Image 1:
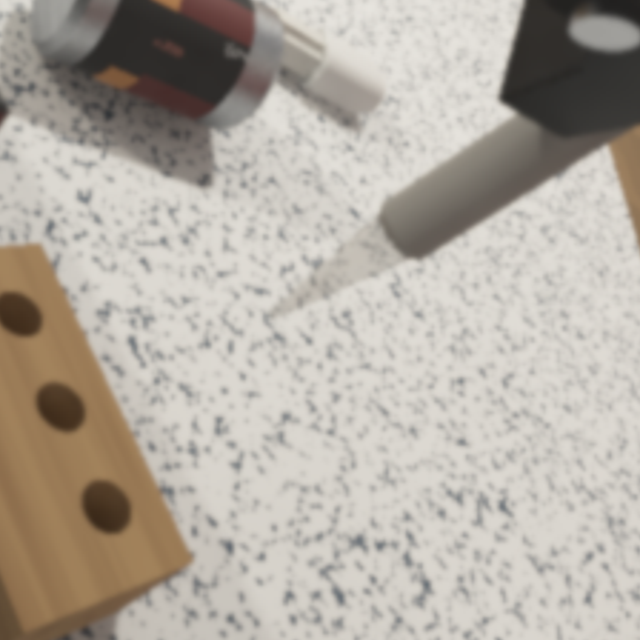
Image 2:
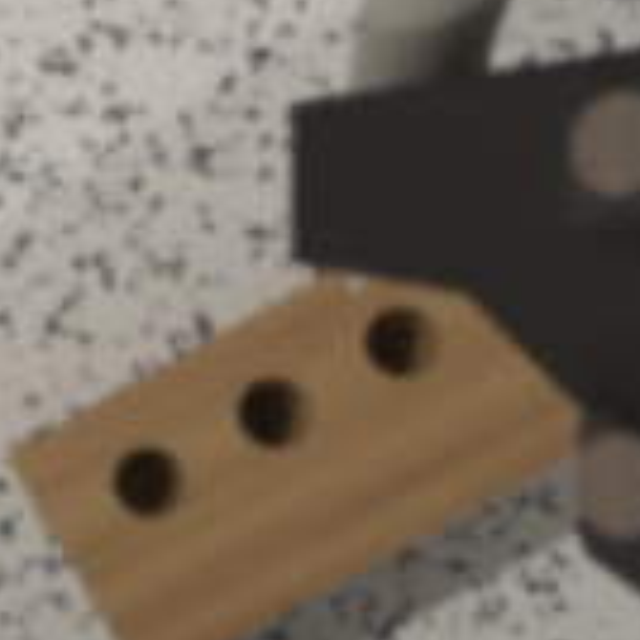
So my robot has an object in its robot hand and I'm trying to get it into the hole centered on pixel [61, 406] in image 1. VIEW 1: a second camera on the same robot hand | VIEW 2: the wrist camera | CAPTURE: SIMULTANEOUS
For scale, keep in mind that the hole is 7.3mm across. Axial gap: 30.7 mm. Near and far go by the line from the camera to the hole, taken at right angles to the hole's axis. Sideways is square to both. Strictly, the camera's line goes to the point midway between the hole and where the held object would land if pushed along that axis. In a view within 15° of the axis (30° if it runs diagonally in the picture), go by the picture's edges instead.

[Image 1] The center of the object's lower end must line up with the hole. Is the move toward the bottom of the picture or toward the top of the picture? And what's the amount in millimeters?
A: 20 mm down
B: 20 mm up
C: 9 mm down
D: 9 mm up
D

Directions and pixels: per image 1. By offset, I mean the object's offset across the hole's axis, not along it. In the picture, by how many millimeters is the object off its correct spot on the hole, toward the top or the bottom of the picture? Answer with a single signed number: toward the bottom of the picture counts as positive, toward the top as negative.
+9 mm

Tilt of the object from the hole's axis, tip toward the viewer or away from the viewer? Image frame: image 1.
Toward

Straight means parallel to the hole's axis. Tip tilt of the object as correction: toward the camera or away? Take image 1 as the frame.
As correction, the tip should be tilted 15° away from the camera.

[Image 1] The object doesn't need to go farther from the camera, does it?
No, it doesn't.

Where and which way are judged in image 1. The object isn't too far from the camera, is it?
Yes, it is.
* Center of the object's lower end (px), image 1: [270, 315]
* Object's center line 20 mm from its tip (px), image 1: [420, 219]
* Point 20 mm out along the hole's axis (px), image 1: [145, 325]
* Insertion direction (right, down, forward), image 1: [-0.58, 0.55, 0.61]
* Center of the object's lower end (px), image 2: [357, 287]
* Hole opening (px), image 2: [274, 412]
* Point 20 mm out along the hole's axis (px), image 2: [314, 410]
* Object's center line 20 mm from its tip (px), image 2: [382, 192]
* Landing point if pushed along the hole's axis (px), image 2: [288, 312]
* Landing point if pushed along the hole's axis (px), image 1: [127, 438]

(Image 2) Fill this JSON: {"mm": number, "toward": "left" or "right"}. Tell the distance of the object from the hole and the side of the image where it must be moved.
{"mm": 2, "toward": "left"}

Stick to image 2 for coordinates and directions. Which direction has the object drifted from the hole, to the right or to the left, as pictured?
It has drifted to the right.
